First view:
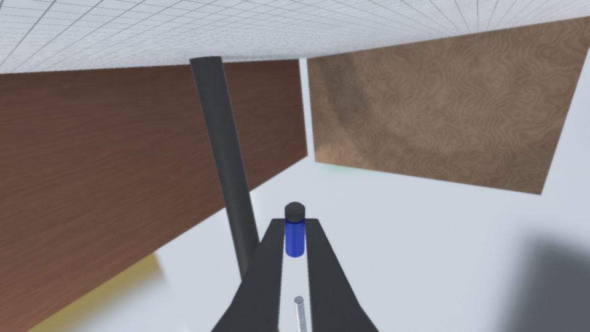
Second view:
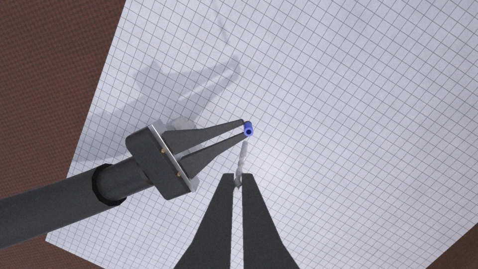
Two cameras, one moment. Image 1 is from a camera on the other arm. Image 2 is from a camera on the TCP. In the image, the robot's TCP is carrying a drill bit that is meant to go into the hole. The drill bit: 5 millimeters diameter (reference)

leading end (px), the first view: [298, 299]
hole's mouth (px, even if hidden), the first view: [295, 250]
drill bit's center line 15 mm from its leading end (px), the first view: [301, 319]
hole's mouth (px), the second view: [248, 132]
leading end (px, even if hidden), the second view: [245, 143]
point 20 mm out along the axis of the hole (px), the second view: [249, 139]
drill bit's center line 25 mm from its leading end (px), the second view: [243, 154]
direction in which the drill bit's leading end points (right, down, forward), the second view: [0.09, -0.29, 0.95]
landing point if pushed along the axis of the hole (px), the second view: [244, 132]
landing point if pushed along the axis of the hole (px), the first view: [299, 256]

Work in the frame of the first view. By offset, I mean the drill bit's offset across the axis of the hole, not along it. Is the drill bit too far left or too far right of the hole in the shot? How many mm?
Right, 2.0 mm

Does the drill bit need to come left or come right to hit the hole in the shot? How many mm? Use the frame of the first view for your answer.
Left, 2.0 mm

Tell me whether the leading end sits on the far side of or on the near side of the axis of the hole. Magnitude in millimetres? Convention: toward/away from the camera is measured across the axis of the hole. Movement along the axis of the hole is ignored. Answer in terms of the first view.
4.1 mm to the near side

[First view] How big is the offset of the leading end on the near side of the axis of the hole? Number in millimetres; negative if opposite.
4.1

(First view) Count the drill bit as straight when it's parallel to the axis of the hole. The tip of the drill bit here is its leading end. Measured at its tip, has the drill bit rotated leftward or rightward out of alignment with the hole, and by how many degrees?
Leftward, 5.5°

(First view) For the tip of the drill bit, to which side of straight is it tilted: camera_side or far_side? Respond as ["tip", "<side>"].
["tip", "far_side"]

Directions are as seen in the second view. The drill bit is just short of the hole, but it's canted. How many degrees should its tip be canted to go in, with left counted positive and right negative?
+5.0°

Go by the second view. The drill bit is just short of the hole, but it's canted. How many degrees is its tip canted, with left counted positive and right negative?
-5.0°
